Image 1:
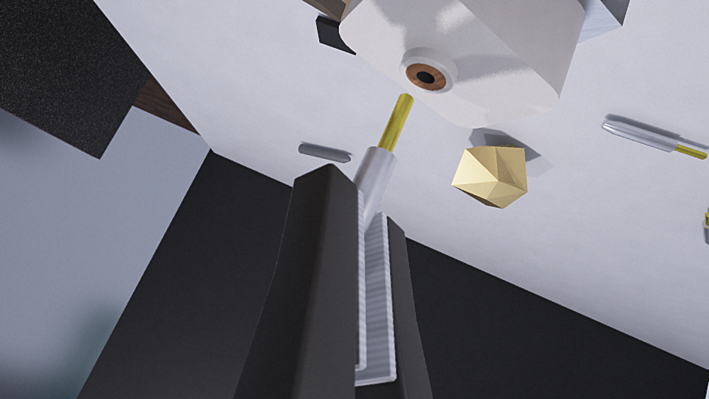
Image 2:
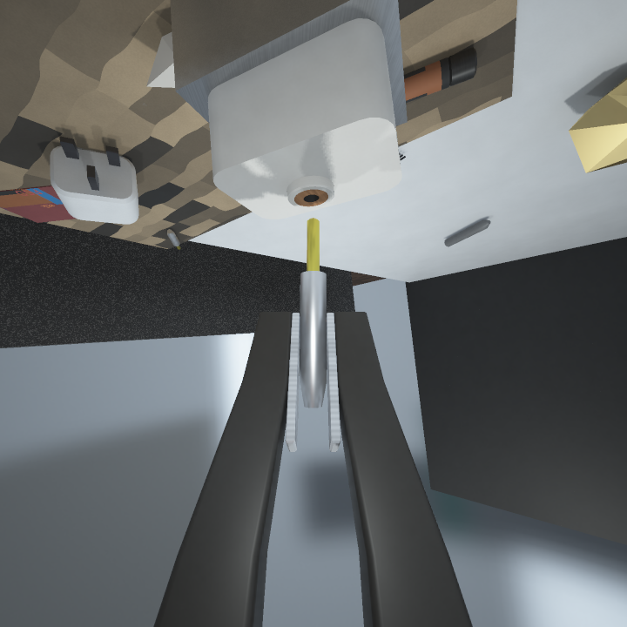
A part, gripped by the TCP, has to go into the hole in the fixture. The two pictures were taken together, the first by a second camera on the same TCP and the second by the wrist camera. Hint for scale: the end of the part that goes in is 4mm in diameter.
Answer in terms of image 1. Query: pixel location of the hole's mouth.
(425, 77)
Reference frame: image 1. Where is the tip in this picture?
(407, 96)
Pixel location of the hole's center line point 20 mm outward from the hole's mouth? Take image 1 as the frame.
(396, 147)
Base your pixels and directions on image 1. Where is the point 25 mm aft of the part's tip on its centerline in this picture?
(370, 181)
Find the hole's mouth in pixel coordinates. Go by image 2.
(311, 198)
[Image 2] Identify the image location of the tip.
(313, 220)
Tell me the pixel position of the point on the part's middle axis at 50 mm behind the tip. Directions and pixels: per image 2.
(313, 381)
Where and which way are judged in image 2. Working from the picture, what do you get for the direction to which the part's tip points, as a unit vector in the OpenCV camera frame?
[0.00, -0.99, 0.16]
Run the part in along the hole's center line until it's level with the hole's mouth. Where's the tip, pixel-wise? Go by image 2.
(311, 203)
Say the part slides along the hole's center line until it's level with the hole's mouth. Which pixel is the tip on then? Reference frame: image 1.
(415, 78)
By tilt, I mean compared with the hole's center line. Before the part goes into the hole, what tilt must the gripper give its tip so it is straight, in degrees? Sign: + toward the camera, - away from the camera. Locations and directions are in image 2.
+5°
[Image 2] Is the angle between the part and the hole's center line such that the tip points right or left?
Right
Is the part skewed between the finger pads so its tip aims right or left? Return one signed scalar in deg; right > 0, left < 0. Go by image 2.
0
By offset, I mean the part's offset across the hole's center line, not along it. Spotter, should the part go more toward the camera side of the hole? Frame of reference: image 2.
Yes
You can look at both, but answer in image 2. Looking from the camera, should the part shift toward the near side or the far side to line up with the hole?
Near side
